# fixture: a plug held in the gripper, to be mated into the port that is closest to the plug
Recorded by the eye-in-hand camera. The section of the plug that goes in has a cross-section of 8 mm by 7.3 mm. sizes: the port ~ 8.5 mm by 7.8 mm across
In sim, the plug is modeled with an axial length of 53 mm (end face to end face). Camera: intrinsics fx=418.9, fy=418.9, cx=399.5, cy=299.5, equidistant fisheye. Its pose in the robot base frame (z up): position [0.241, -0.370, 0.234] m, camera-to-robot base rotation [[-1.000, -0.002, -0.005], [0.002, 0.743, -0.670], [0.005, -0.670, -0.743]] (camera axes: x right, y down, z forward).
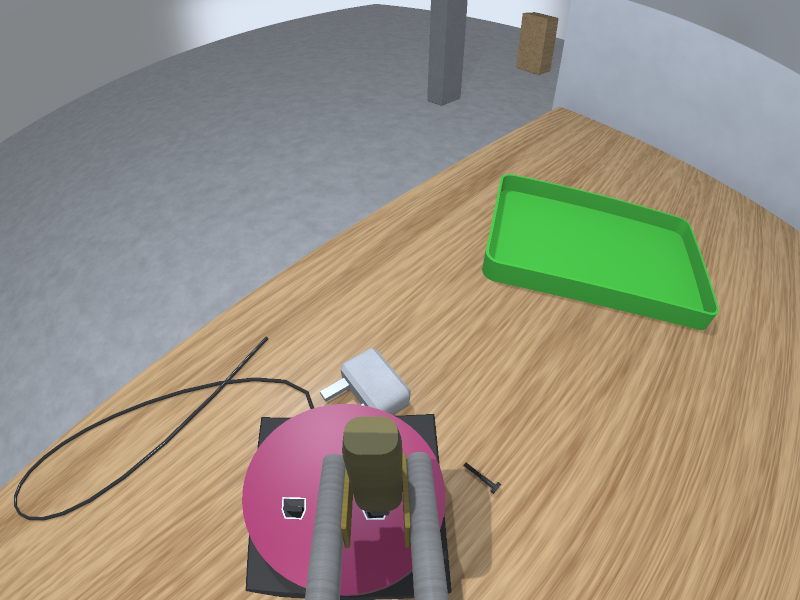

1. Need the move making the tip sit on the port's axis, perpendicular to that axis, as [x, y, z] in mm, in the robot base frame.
[2.6, -3.0, 0.0]

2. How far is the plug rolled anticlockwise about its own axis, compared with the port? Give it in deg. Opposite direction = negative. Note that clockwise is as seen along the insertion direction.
-1

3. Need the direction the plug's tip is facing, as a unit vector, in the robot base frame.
[-0.01, 0.09, -1.00]

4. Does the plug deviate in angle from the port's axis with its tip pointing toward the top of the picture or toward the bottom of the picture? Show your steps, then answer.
Tip at (380, 506)
50 mm back along its center line: (371, 441)
If it were straight, that would be at (372, 456)
The difference has a component of 16.1 px toward the top of the picture
At about 3.79 px/mm, that's 16.1 / 3.79 = 4.2 mm
Its top leans asin(4.2 / 50) = 5° that way, so its tip points toward the bottom of the picture
Answer: Down

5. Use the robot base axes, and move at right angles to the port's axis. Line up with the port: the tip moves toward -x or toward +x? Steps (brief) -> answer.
Move to the right ≈ -2.6 mm, along [-1.00, 0.00, 0.00]
Move toward the bottom of the picture ≈ -3.0 mm, along [0.00, 1.00, 0.00]
x: -2.6 × -1.0 + -3.0 × 0.0 = 2.6 mm
Answer: +x

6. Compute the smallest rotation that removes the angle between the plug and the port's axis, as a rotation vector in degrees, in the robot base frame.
[-5, 0, 0]

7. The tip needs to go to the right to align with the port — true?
No

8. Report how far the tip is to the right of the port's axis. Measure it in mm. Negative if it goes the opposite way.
2.6

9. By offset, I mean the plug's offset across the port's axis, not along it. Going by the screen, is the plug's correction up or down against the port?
The correction is up on the screen.

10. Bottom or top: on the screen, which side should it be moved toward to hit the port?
top

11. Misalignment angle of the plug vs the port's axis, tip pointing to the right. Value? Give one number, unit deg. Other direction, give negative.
0
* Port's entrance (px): (375, 508)
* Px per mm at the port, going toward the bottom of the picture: 2.4
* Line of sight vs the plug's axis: 19 degrees
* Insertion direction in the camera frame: [0.00, 0.67, 0.74]
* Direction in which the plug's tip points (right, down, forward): [0.00, 0.73, 0.68]

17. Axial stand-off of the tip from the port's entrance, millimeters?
Unclear when looking along the axis: probably 2 to 19 mm. A side view would help.
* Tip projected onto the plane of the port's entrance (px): (381, 516)
